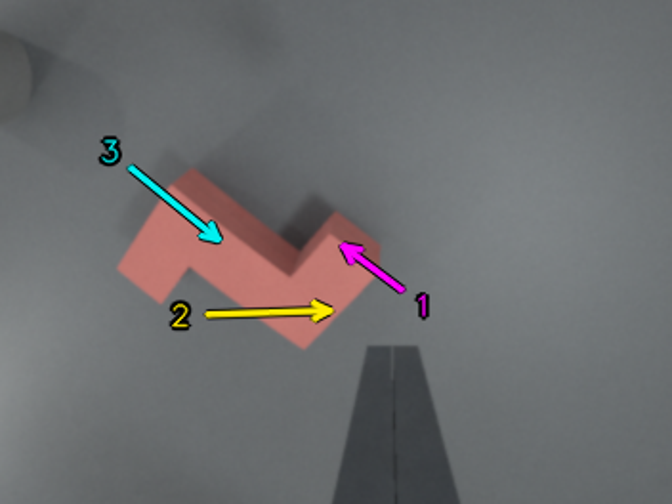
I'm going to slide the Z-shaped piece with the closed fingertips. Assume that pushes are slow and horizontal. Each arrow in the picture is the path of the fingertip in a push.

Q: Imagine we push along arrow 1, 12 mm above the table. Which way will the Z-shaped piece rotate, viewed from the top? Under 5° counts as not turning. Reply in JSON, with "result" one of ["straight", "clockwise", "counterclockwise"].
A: {"result": "counterclockwise"}
